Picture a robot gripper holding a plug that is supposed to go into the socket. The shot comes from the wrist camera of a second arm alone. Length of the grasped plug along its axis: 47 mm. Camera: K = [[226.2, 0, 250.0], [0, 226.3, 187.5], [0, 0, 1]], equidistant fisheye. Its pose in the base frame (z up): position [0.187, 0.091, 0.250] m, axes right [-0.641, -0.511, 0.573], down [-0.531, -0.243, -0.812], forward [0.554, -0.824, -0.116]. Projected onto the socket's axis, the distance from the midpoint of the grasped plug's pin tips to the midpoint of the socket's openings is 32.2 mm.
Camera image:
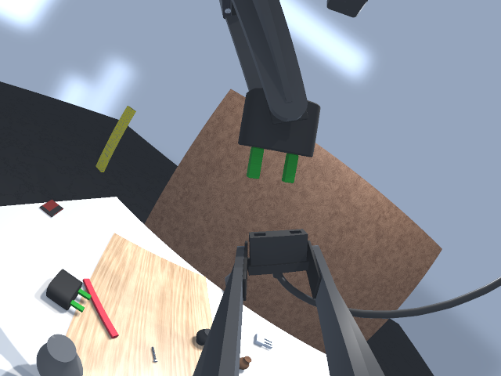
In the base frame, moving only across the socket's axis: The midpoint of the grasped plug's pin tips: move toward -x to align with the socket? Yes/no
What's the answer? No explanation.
Yes

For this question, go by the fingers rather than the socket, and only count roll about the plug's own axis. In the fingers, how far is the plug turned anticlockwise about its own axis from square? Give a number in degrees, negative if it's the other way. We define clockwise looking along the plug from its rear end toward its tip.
16

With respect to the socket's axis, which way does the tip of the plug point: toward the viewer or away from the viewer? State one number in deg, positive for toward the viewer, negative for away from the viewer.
0

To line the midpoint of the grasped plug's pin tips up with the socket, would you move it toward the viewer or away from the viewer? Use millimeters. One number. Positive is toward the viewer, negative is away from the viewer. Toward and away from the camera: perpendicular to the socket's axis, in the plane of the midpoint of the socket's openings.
-1

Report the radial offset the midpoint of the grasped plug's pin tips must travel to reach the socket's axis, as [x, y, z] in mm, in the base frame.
[-2.4, -2.6, 2.6]

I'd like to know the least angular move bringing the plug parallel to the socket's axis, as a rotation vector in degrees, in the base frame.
[-6, 9, -1]

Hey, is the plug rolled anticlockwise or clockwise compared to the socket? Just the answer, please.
Anticlockwise

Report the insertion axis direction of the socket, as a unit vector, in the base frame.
[-0.46, -0.37, -0.81]

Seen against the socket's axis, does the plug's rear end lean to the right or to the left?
Right
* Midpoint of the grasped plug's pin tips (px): (270,180)
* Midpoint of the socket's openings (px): (278,233)
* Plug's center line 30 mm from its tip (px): (279,128)
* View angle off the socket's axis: 70 degrees
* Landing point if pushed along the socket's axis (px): (270,233)
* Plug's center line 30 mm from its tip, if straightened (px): (269,127)
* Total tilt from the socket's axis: 11 degrees
